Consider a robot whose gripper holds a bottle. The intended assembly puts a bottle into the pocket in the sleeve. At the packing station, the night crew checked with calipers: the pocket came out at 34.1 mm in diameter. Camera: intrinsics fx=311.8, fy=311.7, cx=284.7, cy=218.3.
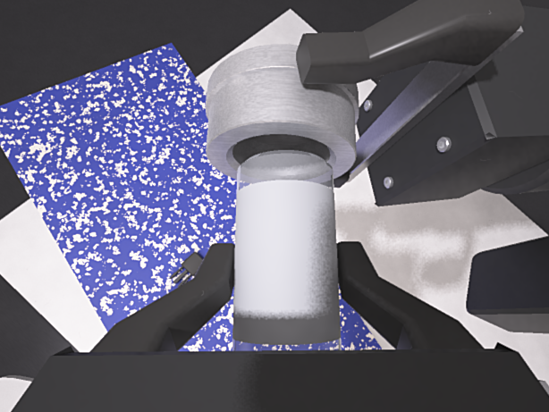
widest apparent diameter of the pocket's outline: 98 px
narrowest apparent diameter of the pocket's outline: 42 px

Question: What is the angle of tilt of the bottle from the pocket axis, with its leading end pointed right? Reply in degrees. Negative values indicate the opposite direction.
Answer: -2

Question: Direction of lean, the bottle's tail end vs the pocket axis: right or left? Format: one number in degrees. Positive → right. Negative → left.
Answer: +2
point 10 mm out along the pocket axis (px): [280, 188]
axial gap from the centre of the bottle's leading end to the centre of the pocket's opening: 2.8 mm
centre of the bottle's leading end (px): [285, 168]
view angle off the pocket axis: 65°
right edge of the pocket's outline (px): [329, 163]
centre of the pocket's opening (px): [281, 161]
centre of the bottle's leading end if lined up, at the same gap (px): [281, 169]
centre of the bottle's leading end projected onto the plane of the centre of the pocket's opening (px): [285, 160]
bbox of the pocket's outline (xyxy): [232, 137, 330, 180]

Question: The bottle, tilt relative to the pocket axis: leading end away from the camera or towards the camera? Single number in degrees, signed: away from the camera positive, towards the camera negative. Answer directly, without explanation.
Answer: -2

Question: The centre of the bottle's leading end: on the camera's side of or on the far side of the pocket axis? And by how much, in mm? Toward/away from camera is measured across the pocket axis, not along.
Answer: camera's side, 1.0 mm
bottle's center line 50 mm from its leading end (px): [286, 320]
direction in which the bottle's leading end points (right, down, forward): [-0.01, -0.97, 0.23]
